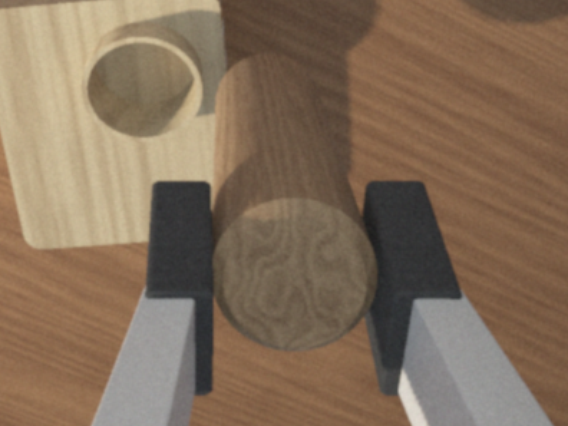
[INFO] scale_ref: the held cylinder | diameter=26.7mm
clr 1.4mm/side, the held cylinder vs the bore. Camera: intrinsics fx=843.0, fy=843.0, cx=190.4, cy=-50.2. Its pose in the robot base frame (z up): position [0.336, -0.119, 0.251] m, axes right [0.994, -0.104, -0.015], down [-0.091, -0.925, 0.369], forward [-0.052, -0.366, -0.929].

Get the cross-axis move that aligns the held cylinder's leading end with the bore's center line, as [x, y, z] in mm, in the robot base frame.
[-33.1, 1.3, 0.0]
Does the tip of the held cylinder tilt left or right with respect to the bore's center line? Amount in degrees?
Right, 1°
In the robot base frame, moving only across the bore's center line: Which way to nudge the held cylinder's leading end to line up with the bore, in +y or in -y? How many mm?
+y, 1 mm
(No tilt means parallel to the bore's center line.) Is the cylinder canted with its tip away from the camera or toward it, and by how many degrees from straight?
Tip away from the camera, 13°
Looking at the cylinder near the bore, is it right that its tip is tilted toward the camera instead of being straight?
No
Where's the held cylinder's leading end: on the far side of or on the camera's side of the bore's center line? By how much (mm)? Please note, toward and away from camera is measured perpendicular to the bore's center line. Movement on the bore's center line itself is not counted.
Camera's side, 2 mm
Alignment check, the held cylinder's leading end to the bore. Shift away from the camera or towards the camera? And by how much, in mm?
Away, 2 mm
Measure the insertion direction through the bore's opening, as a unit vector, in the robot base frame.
[0.00, 0.00, -1.00]
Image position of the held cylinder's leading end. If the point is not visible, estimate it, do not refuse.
(267, 101)
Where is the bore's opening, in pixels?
(141, 91)
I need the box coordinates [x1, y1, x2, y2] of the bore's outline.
[87, 42, 196, 137]
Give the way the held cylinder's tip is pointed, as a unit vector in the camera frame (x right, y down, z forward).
[0.04, -0.16, 0.99]
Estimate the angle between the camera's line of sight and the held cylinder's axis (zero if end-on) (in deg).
19°
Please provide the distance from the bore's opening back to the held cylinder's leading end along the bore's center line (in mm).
8 mm
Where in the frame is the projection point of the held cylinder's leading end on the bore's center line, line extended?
(139, 107)
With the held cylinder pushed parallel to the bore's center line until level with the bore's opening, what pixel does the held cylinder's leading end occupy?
(265, 84)
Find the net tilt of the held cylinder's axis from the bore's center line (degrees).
13°
